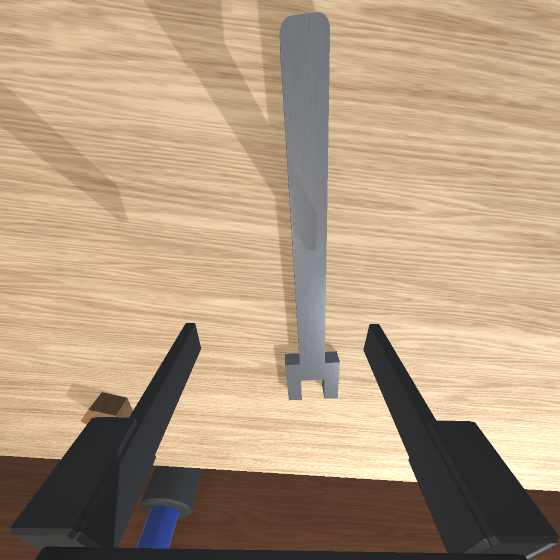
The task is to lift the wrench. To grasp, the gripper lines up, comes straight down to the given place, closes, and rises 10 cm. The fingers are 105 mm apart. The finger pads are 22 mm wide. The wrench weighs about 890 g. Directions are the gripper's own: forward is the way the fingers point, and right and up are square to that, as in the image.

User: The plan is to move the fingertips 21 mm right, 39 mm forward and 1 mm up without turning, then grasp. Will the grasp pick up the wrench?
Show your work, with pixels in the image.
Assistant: Open fingertips: [242, 299] and [376, 300]
Their height above the table: 19 mm
Way in: clear.
Between the pads: nothing. They close 5 mm short of it.
Answer: No.
